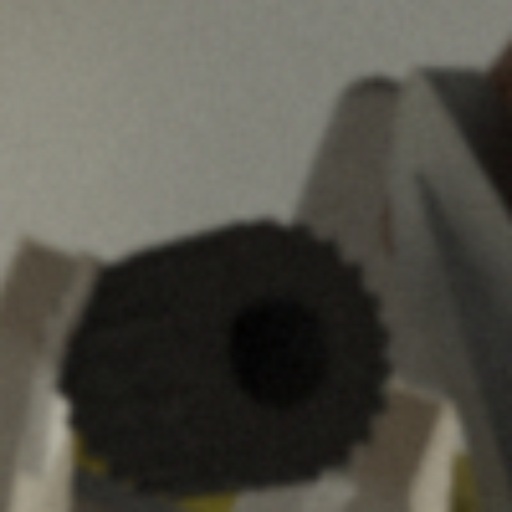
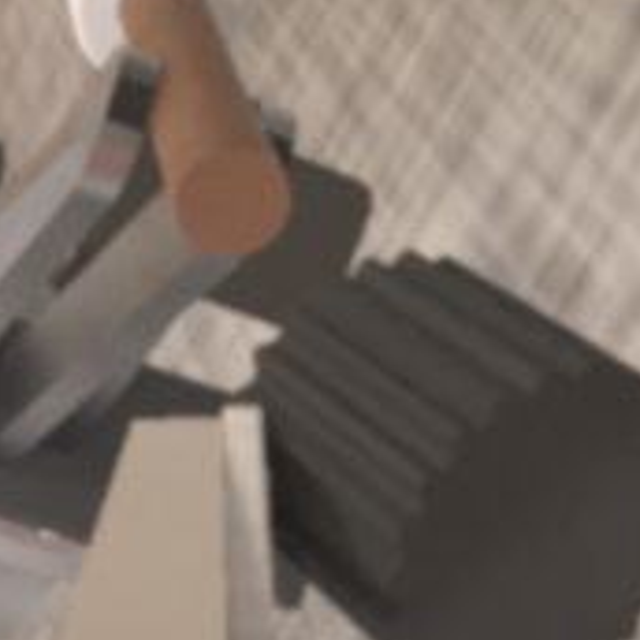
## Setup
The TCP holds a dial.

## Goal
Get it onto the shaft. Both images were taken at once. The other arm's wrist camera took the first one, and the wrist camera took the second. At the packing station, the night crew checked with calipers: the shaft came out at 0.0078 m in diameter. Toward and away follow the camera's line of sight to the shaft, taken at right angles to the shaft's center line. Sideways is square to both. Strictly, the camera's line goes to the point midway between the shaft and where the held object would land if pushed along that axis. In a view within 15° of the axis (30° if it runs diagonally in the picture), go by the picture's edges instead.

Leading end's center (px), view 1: (278, 351)
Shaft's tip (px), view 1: (447, 231)
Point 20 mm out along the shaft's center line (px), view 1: (364, 328)
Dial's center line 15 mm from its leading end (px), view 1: (170, 373)
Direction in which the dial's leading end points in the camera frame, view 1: [0.39, -0.15, -0.91]
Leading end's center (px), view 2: (375, 411)
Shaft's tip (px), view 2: (232, 202)
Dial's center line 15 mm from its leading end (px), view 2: (544, 538)
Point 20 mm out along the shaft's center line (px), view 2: (280, 331)
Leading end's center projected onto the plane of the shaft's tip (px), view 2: (286, 203)
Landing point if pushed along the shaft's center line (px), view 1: (388, 210)
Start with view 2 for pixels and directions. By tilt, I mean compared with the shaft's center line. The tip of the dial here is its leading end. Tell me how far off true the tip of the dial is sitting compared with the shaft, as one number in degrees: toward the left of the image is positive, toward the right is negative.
20°
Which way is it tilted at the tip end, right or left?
left
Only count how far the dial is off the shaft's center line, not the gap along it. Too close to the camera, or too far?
Too far.
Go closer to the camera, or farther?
Closer.
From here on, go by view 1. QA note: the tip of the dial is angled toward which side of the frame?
Right
